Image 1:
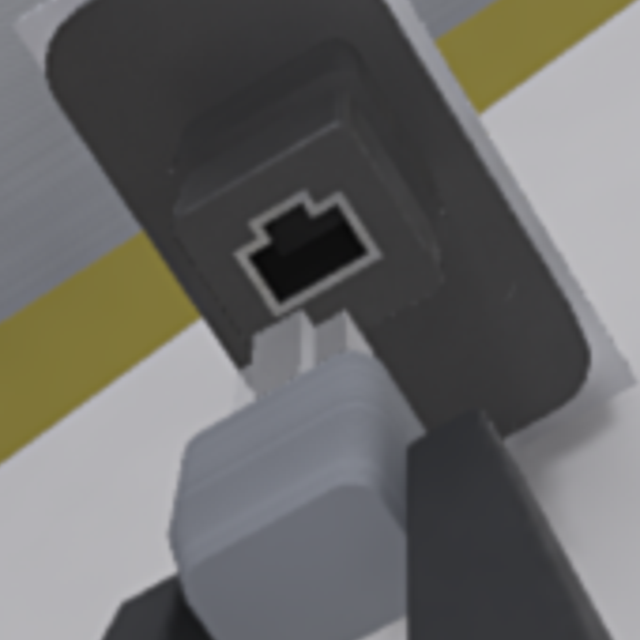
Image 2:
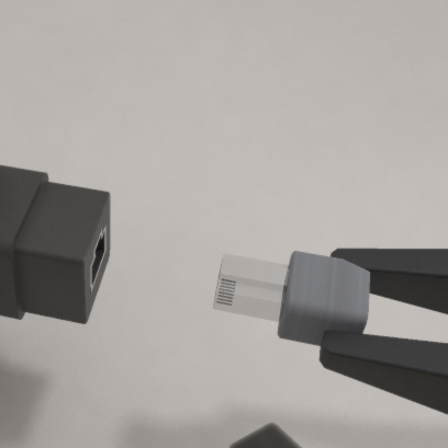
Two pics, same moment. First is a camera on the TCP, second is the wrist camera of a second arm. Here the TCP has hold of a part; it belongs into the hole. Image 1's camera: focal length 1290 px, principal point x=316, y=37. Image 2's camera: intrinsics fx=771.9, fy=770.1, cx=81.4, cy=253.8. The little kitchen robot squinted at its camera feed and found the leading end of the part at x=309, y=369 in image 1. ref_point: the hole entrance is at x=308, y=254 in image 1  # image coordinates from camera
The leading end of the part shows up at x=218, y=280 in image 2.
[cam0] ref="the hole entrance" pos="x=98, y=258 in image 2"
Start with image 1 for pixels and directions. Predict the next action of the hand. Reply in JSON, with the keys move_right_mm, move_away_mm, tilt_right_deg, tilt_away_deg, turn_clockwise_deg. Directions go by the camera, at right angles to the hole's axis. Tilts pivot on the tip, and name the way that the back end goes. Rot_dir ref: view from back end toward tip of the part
{"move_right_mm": -0.3, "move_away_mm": 0.0, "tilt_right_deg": 0, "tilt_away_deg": 0, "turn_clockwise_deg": 0}

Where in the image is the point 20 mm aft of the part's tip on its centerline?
x=308, y=488

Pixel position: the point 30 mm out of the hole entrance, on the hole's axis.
x=306, y=377

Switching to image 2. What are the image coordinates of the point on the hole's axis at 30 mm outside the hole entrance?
x=225, y=282

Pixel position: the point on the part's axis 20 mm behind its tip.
x=307, y=297

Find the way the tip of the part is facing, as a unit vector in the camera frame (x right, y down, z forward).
[-0.96, -0.18, 0.20]

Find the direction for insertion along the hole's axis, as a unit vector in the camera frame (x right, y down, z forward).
[-0.96, -0.18, 0.20]

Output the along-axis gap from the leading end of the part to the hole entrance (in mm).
28.3

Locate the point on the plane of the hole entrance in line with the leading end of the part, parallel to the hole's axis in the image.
x=98, y=258

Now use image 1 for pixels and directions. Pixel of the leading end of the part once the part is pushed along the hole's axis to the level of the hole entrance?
x=310, y=254
